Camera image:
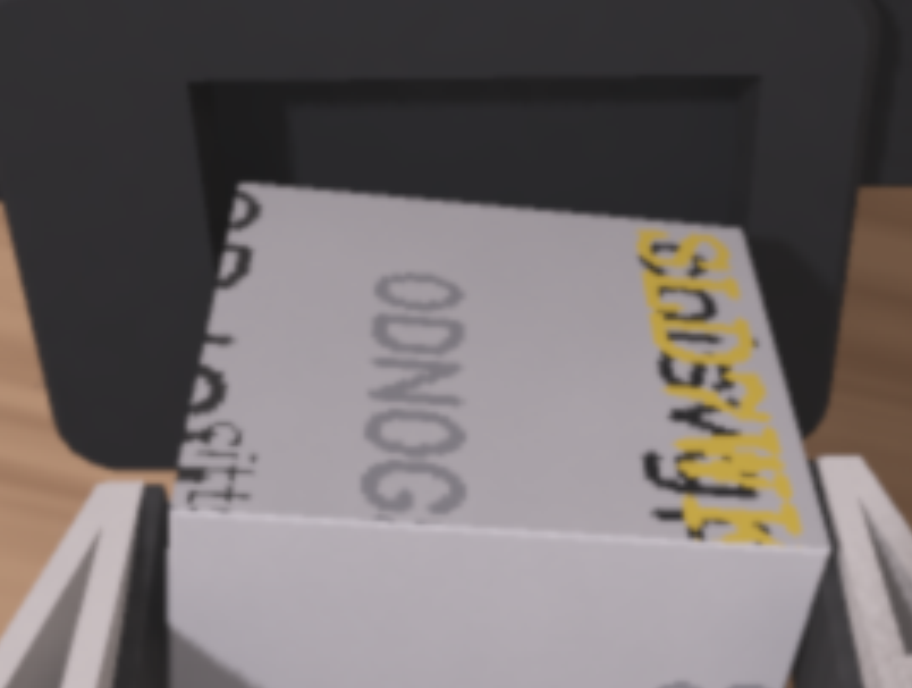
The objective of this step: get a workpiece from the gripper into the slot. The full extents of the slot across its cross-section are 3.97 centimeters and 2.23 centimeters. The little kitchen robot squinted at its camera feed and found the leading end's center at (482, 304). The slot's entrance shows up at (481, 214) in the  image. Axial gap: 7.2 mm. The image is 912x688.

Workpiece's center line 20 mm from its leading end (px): (487, 498)
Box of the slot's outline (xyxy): [186, 74, 762, 342]
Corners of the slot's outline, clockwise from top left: (186, 81), (762, 74), (738, 330), (224, 342)
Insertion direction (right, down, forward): [-0.07, -0.57, 0.82]
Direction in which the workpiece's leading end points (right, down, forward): [-0.08, -0.57, 0.82]
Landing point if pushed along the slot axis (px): (482, 248)
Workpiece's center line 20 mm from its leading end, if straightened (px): (484, 498)

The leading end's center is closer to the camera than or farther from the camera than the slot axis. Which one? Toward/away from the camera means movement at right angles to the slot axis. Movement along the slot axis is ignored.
Farther

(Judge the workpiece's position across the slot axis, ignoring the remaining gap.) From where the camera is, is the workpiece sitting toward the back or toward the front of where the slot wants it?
back

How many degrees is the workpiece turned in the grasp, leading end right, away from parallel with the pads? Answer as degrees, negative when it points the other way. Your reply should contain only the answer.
0

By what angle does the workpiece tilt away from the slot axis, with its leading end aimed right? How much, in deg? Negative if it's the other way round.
-1

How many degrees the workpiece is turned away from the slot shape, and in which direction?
8° clockwise

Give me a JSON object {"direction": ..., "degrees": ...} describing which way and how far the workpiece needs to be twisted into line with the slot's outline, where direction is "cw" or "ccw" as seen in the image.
{"direction": "ccw", "degrees": 8}

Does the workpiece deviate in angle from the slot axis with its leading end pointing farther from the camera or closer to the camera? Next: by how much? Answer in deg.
0°

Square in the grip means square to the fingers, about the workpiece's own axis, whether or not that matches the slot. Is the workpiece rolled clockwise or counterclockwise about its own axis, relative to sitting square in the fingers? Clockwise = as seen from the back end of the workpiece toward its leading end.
Clockwise
